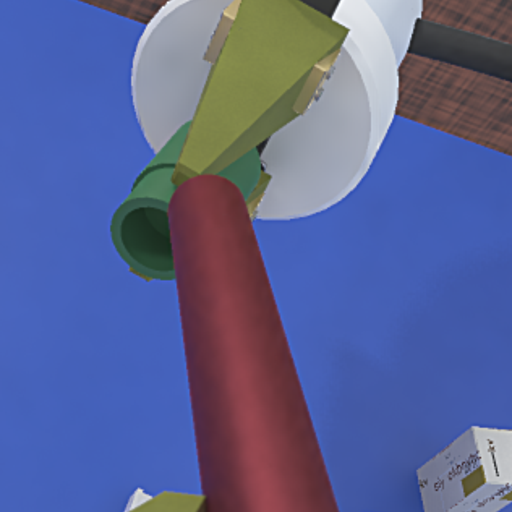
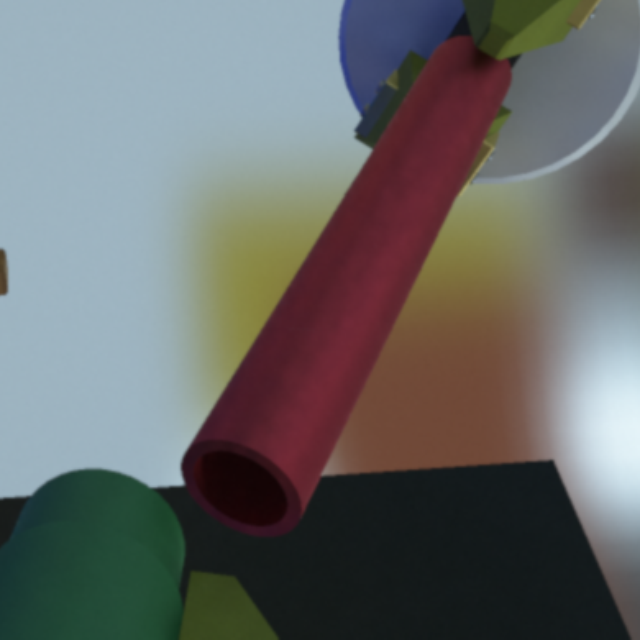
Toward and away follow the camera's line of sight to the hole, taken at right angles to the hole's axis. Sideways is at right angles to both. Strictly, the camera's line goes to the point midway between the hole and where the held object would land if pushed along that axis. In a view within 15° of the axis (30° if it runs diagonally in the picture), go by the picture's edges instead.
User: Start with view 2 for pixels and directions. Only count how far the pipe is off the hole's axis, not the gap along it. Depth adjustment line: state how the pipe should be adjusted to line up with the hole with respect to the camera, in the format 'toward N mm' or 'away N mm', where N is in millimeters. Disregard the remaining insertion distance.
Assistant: away 11 mm
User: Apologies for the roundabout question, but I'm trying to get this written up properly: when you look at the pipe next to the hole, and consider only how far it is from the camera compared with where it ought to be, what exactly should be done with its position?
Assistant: Move it farther from the camera
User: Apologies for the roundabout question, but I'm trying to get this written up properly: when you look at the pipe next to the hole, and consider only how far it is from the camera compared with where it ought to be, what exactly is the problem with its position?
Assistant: It's too close to the camera
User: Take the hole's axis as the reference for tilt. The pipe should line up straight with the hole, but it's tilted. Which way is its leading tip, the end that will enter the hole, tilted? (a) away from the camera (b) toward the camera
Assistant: a
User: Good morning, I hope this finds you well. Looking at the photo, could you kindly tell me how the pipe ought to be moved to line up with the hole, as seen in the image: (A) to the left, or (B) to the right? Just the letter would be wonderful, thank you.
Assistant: A
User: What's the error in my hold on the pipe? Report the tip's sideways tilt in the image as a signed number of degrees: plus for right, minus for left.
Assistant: -17°
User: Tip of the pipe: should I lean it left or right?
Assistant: Right.
